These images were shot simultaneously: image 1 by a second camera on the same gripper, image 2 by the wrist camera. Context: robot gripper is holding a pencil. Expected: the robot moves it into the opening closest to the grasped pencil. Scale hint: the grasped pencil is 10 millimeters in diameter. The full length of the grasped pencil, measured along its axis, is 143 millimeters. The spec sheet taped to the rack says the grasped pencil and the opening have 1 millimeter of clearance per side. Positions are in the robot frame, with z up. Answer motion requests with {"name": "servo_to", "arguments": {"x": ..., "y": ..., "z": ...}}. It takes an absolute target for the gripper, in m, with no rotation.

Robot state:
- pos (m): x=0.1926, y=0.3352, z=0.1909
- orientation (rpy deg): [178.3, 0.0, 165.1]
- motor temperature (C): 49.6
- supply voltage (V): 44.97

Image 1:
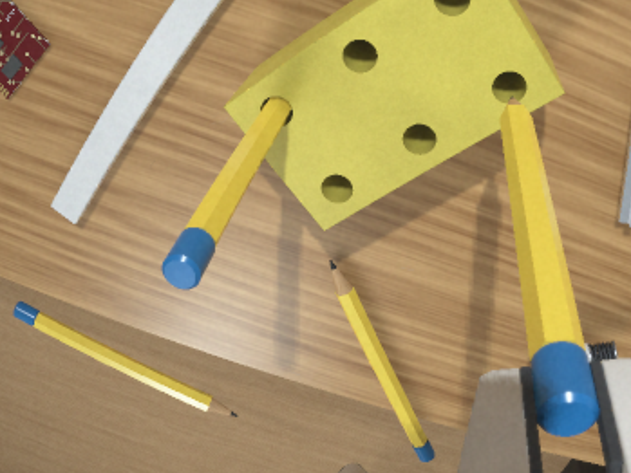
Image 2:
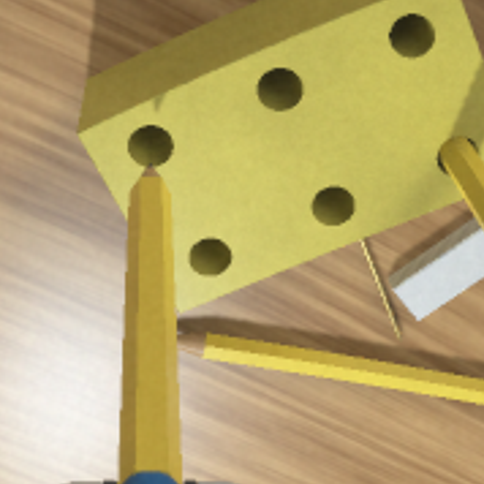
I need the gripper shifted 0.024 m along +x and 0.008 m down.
{"name": "servo_to", "arguments": {"x": 0.2166, "y": 0.3352, "z": 0.1829}}
